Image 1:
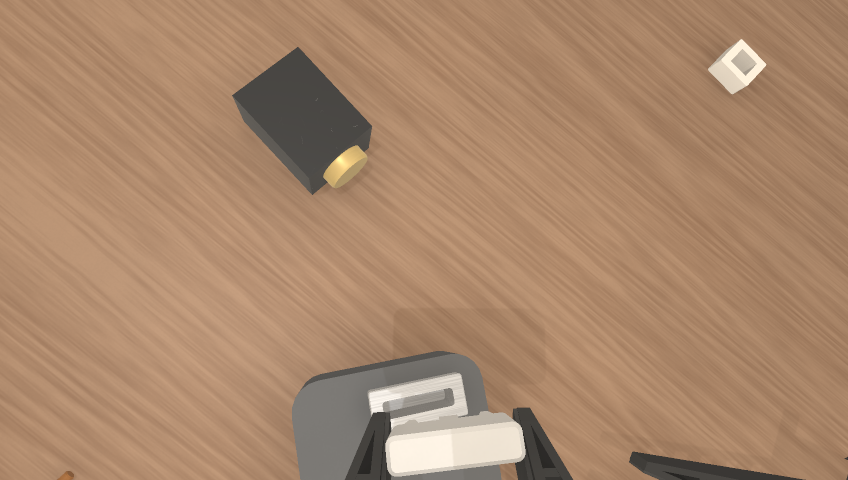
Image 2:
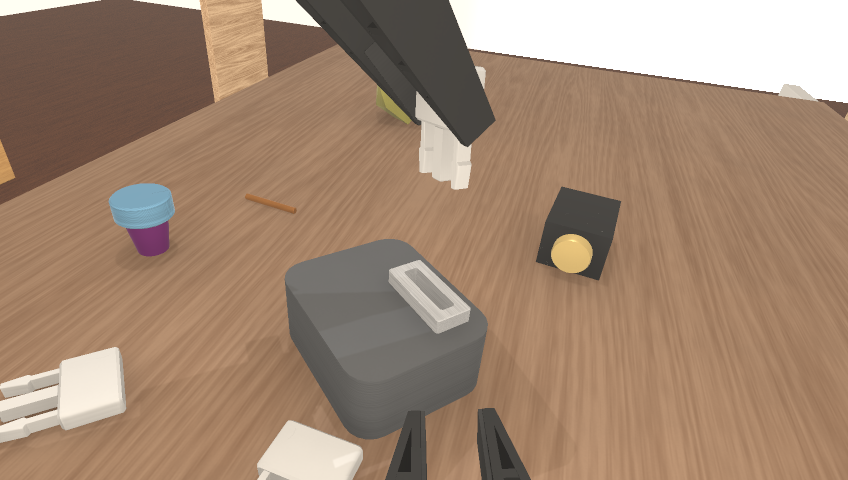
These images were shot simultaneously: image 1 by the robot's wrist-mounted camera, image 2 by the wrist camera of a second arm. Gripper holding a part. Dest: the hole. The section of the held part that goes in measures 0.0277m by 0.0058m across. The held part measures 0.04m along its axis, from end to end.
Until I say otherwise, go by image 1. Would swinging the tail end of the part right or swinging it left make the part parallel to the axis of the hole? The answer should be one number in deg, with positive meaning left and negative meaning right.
-10

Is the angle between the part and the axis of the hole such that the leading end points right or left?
right

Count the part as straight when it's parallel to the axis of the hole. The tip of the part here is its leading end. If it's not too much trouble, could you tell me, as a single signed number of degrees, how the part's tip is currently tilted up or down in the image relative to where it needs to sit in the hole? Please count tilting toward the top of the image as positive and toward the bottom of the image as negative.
-3°

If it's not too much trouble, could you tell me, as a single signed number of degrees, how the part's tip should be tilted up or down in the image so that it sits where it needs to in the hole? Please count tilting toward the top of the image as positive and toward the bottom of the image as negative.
+3°

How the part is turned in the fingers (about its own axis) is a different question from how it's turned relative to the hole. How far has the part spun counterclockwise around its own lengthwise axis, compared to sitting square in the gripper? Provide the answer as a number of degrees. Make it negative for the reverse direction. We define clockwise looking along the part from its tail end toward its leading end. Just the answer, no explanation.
+5

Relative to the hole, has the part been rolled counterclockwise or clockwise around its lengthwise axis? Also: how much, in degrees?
clockwise, 4 deg

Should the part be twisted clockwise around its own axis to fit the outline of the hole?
no
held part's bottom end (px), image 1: (449, 425)
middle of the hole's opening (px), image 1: (419, 403)
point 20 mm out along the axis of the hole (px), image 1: (427, 411)
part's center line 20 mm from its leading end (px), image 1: (451, 435)
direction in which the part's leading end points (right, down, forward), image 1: [0.01, 0.22, 0.98]
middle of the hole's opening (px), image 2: (428, 287)
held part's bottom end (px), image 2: (442, 179)
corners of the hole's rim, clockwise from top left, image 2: (403, 271), (416, 267), (455, 305), (441, 310)
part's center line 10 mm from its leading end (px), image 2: (444, 152)
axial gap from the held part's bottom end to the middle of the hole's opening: 51.6 mm
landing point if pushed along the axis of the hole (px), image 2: (430, 289)
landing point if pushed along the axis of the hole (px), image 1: (422, 402)
